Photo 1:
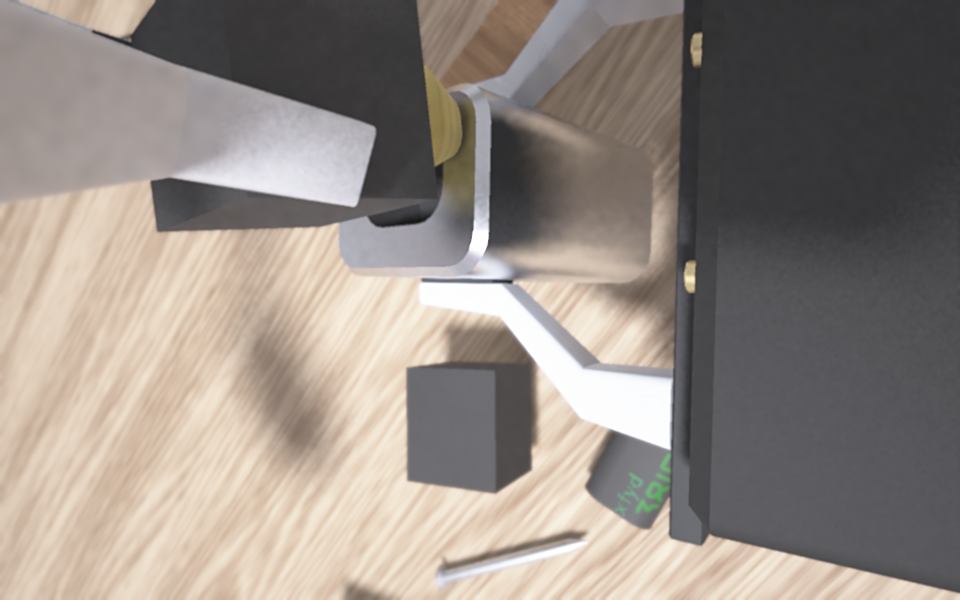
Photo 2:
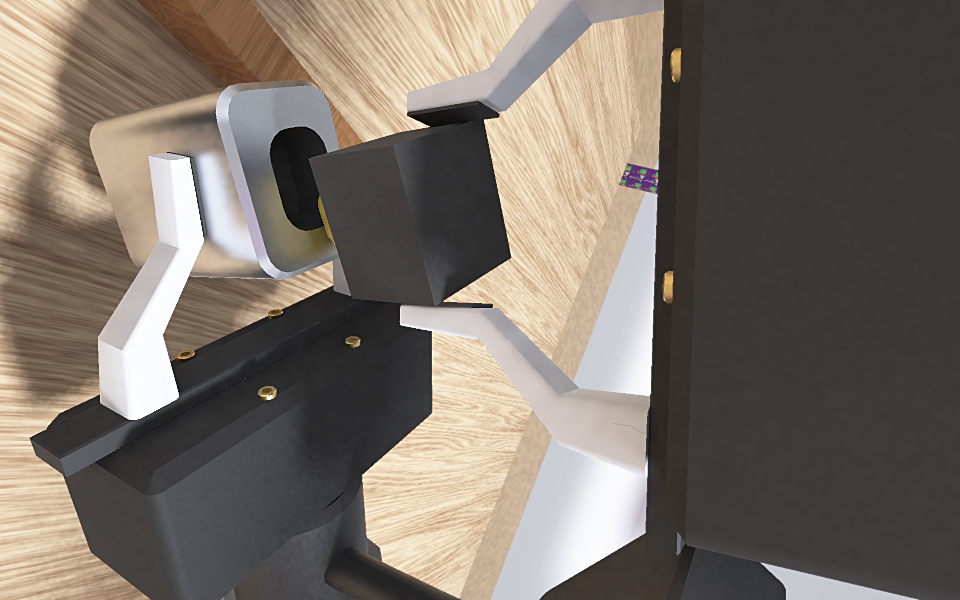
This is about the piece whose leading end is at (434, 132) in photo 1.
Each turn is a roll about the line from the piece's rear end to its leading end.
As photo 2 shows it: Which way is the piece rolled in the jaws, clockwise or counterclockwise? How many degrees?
24.7° counterclockwise
